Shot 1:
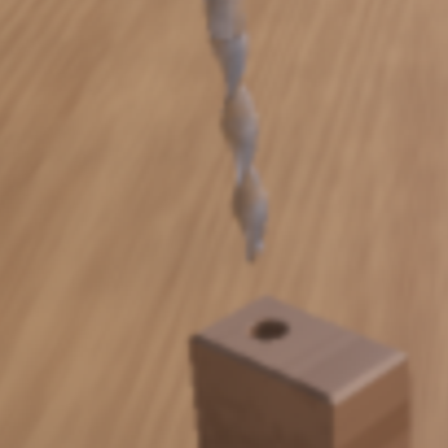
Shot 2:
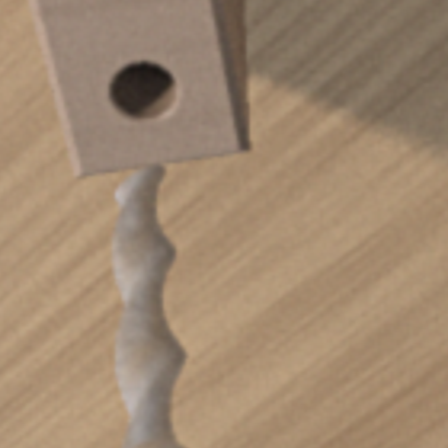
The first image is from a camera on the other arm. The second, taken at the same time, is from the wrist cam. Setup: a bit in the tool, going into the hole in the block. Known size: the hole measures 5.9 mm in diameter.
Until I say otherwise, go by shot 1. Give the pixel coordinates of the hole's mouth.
[267, 329]
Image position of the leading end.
[255, 253]
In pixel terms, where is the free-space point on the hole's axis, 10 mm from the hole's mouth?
[263, 270]
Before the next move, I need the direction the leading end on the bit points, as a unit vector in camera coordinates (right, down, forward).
[0.06, 0.82, 0.57]
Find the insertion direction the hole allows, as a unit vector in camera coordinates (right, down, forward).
[0.01, 0.85, 0.52]
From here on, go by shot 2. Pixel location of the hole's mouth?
[144, 92]
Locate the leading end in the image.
[140, 183]
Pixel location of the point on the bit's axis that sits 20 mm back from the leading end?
[149, 329]
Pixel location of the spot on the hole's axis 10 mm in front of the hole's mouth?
[140, 151]
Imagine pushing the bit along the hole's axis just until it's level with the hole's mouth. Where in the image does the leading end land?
[145, 110]
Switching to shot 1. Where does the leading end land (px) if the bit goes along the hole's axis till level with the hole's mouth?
[259, 324]
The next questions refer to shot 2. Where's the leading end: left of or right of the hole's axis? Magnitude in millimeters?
0.2 mm right
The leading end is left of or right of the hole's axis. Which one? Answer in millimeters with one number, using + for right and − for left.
0.2
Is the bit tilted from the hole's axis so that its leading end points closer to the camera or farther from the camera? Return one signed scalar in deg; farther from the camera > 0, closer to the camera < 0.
1
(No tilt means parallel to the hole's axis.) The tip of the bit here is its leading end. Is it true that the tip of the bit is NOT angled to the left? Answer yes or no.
no
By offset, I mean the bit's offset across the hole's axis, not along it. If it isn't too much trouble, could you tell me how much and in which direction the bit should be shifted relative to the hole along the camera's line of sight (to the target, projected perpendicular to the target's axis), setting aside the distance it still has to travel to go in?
1.9 mm toward the camera
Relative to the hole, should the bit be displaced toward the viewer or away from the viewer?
Toward the viewer
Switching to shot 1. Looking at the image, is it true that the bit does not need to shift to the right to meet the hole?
No
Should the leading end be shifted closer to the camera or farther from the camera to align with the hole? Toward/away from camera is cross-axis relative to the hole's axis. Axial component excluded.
Closer
